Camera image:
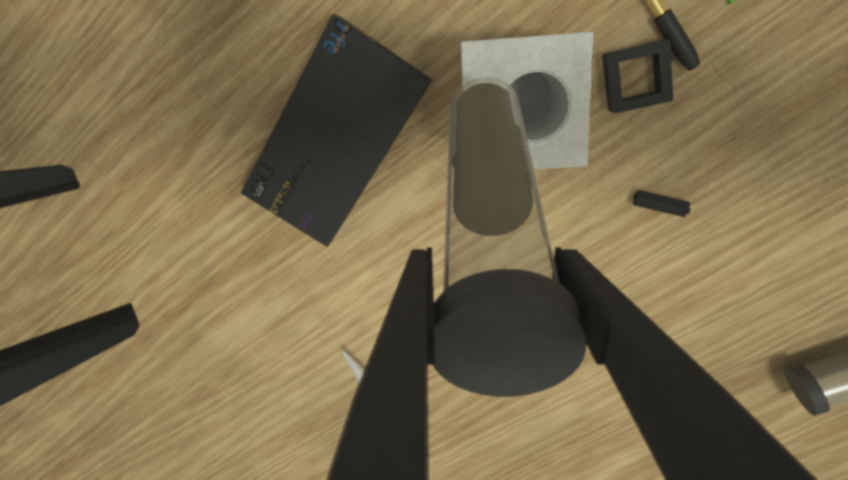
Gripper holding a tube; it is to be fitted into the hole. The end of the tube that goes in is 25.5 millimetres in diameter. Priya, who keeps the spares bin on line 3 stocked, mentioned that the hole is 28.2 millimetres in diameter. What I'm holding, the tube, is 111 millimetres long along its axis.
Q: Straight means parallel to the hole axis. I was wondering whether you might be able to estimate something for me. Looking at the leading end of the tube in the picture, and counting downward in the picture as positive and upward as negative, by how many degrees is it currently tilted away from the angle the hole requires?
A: -18.5°

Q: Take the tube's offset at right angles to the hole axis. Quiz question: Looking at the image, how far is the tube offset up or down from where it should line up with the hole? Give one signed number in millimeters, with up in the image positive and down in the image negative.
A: +1.8 mm

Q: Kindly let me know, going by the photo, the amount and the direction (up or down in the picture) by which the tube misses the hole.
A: Up, 1.8 mm

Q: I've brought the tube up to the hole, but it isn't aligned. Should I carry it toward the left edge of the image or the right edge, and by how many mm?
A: The right edge, 22.0 mm

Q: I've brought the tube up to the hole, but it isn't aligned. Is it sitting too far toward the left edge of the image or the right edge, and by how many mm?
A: The left edge, 22.0 mm

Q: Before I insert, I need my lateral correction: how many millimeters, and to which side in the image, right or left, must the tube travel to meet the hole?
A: 22.0 mm, right

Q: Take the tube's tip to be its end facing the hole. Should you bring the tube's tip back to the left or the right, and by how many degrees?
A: The right, 1.9°

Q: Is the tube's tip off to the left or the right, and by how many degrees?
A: The left, 1.9°
